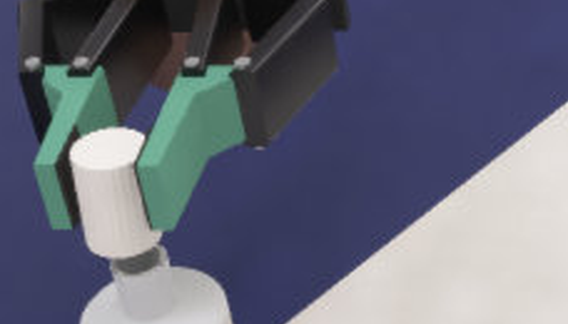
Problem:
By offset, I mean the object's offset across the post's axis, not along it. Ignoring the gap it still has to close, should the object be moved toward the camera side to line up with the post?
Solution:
Yes
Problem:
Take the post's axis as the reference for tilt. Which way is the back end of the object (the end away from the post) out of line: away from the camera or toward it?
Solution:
Away from the camera
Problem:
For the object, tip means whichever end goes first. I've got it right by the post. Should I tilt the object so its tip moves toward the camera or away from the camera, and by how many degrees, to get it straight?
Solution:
Tip away from the camera, 4°
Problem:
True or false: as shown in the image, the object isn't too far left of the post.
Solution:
False
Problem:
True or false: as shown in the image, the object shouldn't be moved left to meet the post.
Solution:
True
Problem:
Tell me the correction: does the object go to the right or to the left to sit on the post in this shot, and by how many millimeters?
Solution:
To the right, 2.1 millimeters
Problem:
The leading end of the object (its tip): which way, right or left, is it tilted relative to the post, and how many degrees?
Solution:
Left, 4°
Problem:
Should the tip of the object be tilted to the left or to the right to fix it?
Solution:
The tip should be tilted to the right.
